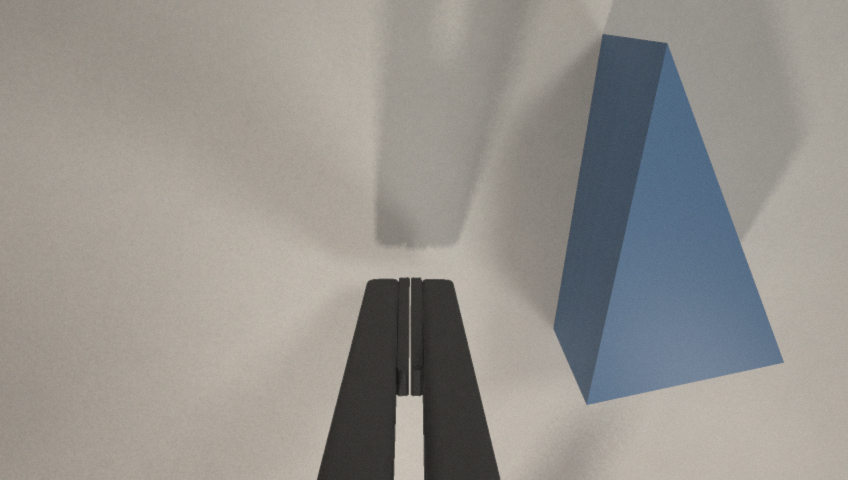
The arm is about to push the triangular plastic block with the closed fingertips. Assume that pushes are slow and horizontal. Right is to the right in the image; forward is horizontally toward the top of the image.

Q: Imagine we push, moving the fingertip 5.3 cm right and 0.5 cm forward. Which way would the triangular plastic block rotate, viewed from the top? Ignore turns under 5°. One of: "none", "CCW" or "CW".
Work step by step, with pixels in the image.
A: The push goes from [410, 290] to [706, 264].
In the image, it goes mostly right.
The center of mass is at [647, 261]. Projected to the push's height, it's at [637, 249].
The push's line passes below the center of mass.
Pushing right, below the center of mass, turns it counterclockwise.
Answer: CCW

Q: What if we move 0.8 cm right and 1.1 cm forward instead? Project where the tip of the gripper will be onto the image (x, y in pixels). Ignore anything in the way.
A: [459, 234]

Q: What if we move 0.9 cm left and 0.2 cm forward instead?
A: [361, 279]
